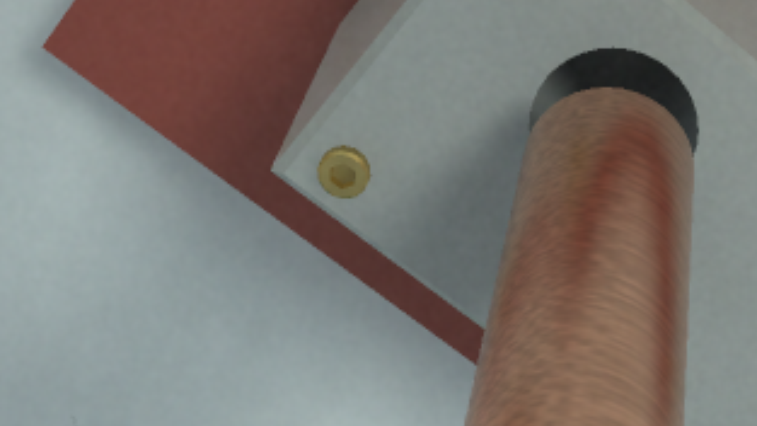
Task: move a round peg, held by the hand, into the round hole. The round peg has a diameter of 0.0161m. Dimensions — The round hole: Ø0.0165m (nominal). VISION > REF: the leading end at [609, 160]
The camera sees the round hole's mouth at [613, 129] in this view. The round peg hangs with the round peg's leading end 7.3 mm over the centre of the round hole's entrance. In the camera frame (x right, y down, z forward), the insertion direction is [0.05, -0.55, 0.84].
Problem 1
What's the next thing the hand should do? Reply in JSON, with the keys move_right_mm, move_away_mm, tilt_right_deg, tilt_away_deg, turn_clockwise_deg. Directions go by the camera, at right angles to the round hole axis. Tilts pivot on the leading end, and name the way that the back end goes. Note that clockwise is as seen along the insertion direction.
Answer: {"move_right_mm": 0.0, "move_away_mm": -0.1, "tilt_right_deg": 0, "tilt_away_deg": 0, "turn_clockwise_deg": 0}
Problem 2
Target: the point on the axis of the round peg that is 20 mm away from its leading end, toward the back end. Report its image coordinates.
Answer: [597, 253]
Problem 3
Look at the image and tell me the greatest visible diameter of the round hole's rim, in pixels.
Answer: 170 px
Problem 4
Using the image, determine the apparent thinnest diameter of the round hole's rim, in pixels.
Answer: 159 px
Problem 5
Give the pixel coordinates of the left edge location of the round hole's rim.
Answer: [529, 118]
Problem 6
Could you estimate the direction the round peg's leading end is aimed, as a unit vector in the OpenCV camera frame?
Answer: [0.05, -0.55, 0.84]
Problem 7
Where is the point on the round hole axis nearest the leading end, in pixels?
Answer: [609, 159]
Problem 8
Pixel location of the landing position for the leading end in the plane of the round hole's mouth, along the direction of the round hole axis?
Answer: [613, 130]
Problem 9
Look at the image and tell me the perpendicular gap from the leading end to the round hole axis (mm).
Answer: 0.1 mm
